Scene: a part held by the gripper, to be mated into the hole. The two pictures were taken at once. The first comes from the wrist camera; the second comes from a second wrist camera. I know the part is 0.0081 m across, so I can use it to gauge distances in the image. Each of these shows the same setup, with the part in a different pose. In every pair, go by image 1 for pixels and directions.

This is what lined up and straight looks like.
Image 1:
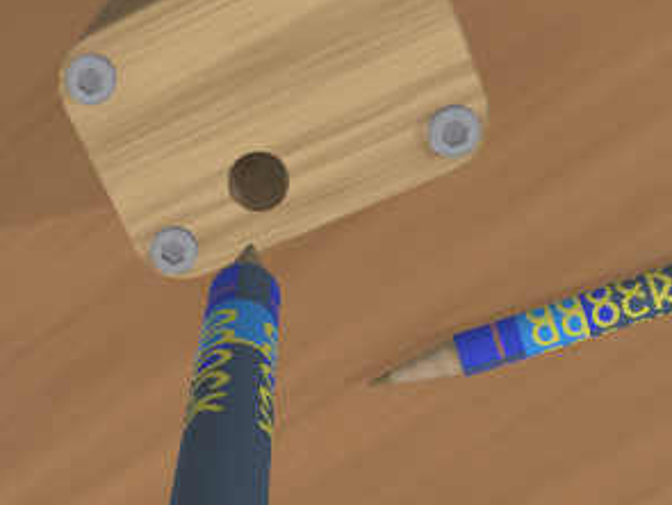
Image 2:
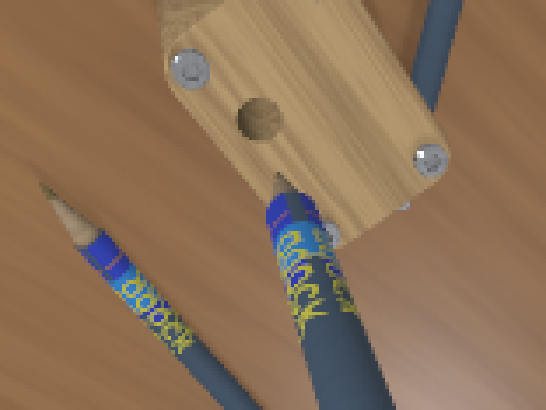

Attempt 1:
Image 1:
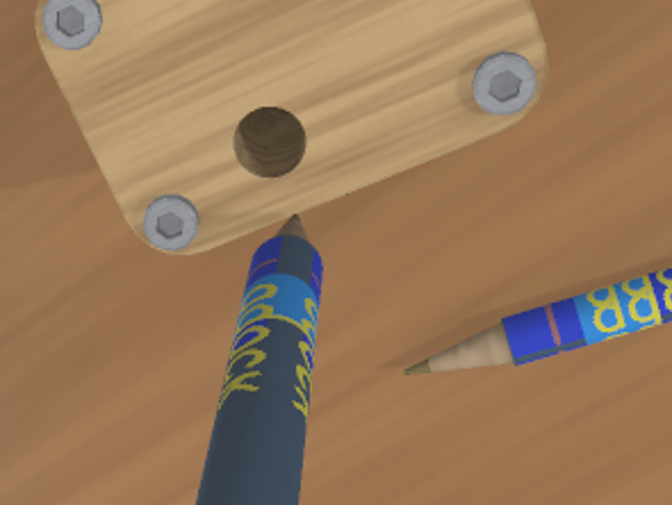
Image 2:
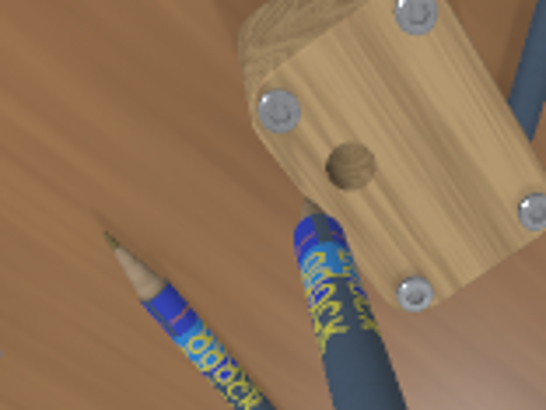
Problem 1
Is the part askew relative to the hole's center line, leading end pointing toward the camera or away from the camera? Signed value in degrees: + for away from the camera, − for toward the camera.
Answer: 0.0
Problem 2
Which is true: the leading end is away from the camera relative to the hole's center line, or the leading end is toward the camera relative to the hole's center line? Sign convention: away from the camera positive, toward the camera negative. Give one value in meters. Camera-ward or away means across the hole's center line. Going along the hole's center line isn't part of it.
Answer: 0.008
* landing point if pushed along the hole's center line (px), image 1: (295, 212)

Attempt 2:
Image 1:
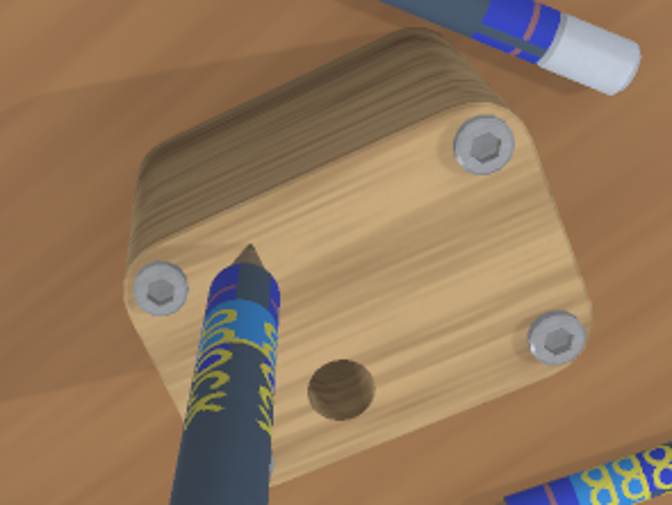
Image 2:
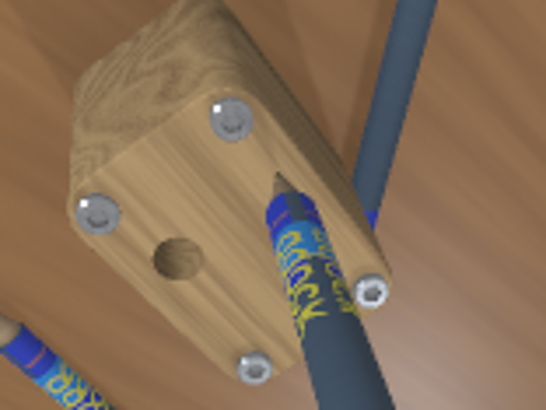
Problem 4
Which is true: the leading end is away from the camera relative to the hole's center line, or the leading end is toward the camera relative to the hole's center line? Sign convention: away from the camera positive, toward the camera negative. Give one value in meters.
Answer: -0.022
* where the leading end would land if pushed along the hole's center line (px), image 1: (250, 245)

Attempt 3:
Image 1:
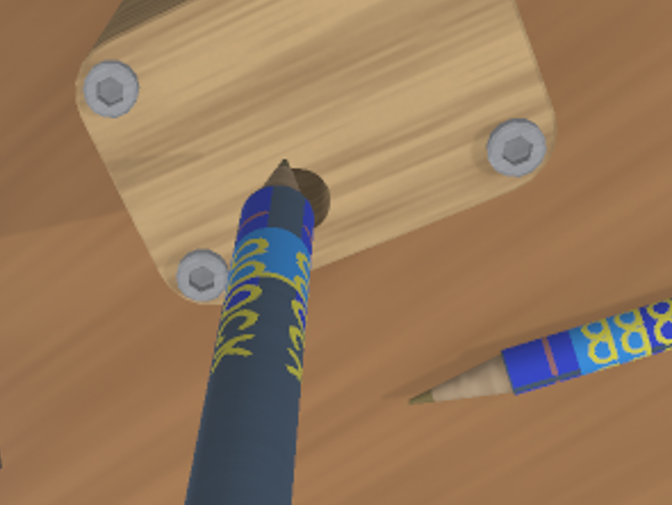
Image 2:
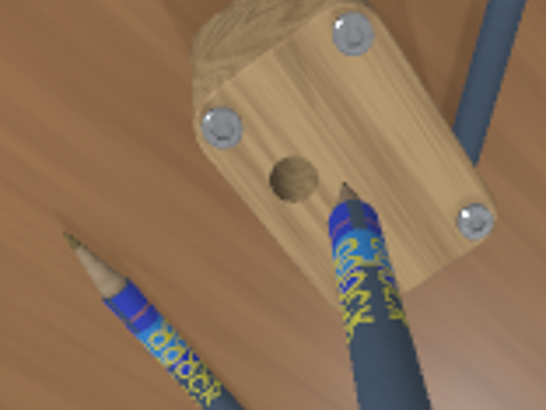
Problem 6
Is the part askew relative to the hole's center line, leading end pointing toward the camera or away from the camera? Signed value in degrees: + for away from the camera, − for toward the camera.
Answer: -3.3
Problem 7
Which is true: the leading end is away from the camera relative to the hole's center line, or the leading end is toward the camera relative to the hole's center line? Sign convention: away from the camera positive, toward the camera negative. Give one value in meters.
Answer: -0.008
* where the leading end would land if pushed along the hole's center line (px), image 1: (287, 139)

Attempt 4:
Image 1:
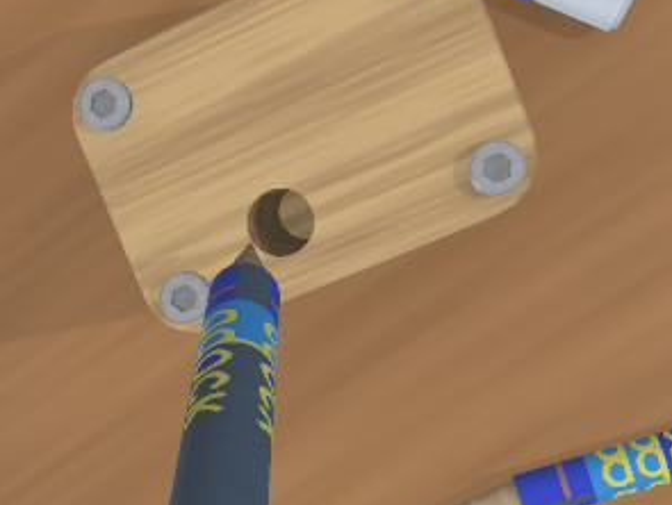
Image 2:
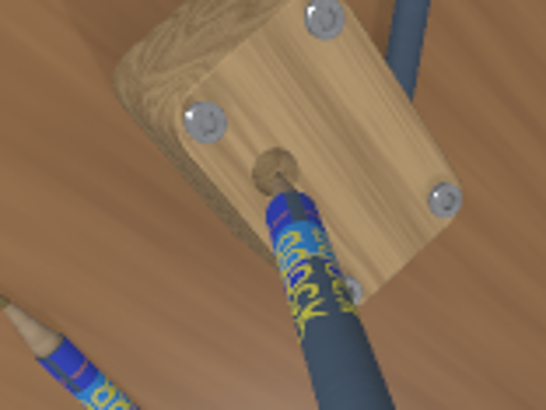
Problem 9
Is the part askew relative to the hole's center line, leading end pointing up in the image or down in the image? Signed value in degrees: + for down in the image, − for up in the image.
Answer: -15.1
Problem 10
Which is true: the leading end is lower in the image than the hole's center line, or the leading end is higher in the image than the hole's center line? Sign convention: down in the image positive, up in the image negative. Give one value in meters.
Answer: 0.003
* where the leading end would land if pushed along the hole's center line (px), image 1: (259, 242)
